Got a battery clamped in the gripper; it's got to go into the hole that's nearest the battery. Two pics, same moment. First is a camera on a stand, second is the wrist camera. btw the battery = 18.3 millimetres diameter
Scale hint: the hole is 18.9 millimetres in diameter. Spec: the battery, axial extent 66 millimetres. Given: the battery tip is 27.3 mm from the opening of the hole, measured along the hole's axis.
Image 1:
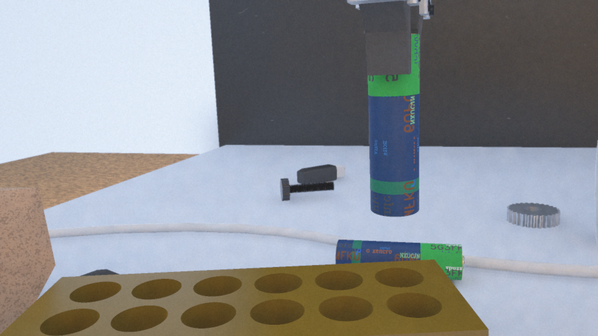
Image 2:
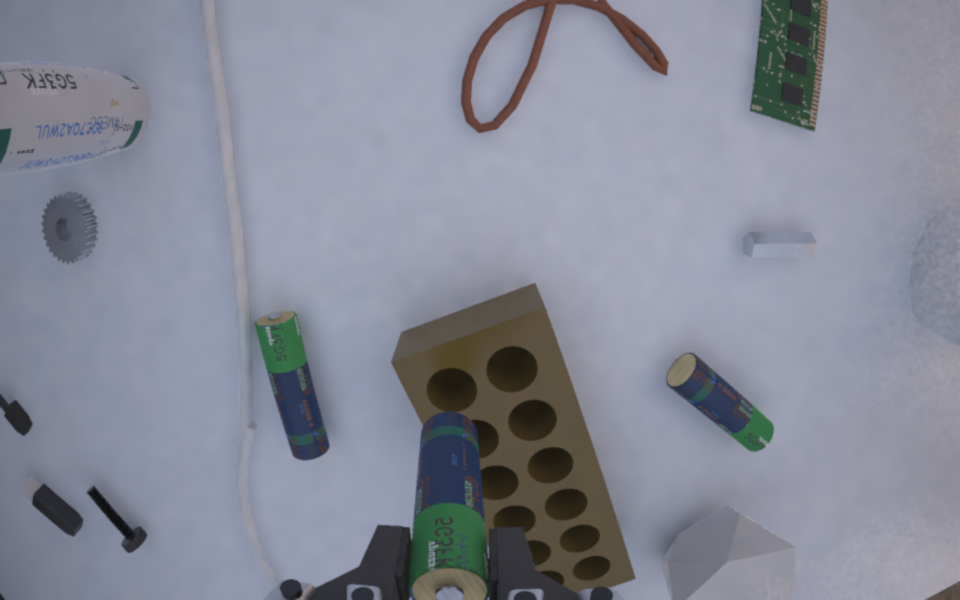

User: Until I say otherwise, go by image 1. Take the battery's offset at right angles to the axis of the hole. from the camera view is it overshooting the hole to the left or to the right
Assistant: to the left
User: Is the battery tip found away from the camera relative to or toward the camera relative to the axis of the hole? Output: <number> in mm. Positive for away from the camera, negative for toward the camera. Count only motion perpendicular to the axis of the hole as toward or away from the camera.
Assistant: 0
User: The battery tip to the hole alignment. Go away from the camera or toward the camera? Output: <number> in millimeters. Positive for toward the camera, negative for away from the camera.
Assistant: 0
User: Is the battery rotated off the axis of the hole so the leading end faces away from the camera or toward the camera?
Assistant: away
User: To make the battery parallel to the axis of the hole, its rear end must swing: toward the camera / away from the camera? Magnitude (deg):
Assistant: away, 2°
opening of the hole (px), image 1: (399, 277)
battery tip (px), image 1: (394, 209)
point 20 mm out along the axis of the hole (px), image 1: (398, 228)
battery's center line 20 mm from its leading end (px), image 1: (394, 158)
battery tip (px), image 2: (449, 434)
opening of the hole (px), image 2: (451, 390)
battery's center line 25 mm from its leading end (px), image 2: (449, 482)
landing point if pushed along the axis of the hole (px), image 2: (452, 394)
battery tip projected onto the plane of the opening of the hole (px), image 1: (394, 276)
